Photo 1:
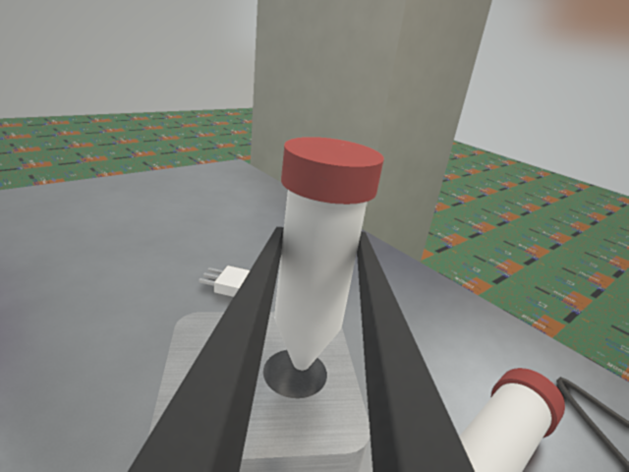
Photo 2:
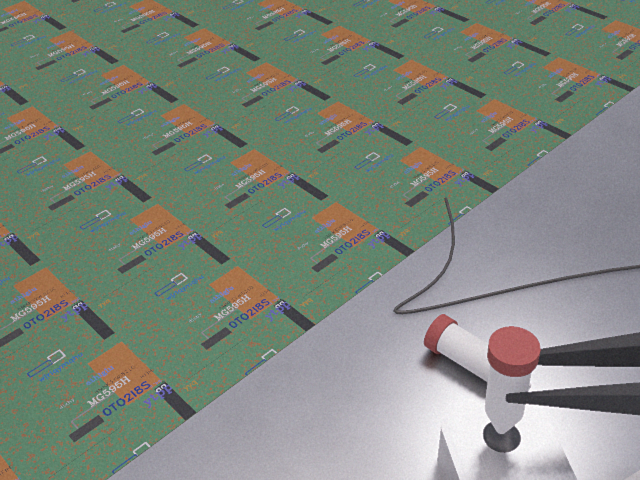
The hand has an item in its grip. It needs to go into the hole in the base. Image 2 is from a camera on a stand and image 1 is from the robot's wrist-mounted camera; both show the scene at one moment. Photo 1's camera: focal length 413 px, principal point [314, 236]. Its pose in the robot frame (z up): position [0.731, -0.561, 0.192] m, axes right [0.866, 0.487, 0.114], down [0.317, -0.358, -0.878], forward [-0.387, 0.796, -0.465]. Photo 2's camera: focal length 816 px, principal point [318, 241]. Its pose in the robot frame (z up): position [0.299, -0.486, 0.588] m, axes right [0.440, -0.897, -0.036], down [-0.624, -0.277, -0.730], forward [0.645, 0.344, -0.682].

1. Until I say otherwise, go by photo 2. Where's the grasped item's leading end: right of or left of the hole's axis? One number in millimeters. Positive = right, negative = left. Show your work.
Lower end at [501, 430], hole at [501, 436]
Gap along the axis ≈ 4.7 mm
Pushed straight in, it lands at [500, 433]
Its miss has a component of 1.9 px left
Scale that way ≈ 1.36 px/mm
Offset = 1.9 / 1.36 = 1.4 mm
Answer: -1.4

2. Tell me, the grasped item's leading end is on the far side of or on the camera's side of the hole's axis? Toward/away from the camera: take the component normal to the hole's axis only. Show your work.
Photo 2: lower end at [501, 430], hole at [501, 436]
Photo 1: lower end at [301, 364], hole at [295, 372]
Let g be the gap along the axis, d the offset away from photo 2's camera, and s the offset to the right in photo 2
s ≈ -1.4 mm
In photo 2 it looks 4.2 mm out along the axis: 0.57 g + 0.82 d = 4.2
In photo 1 it looks 3.7 mm out along the axis: 0.69 g - 0.23 d - 0.68 s = 3.7
Solving: g = 4.6 mm, d = 1.9 mm
Answer: Far side

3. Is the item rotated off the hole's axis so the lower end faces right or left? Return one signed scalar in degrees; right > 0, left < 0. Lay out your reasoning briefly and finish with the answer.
Lower end at [501, 430]
50 mm back along its center line: [507, 389]
If it were straight, that would be at [509, 390]
The difference has a component of 1.8 px left
At about 1.44 px/mm, that's 1.8 / 1.44 = 1.2 mm
Its top leans asin(1.2 / 50) = 1° that way, so its lower end points right
Answer: 1

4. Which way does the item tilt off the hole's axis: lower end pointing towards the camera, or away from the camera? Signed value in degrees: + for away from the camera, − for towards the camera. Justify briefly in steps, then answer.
If it were straight, the item would be seen about 35° from end-on
It's seen about 36° from end-on
Its top leans 36 - 35 = 1° away from the camera, so its lower end points towards the camera
Answer: -1
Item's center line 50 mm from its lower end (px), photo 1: [315, 270]
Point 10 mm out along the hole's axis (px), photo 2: [503, 428]
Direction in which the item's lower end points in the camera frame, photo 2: [0.06, 0.74, 0.67]
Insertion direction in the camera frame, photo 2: [0.04, 0.73, 0.68]
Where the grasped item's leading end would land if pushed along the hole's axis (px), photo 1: [300, 371]

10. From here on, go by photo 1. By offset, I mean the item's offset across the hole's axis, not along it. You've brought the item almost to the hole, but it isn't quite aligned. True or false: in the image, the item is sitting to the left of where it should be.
False

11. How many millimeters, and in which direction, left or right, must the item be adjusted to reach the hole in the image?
2.2 mm, left
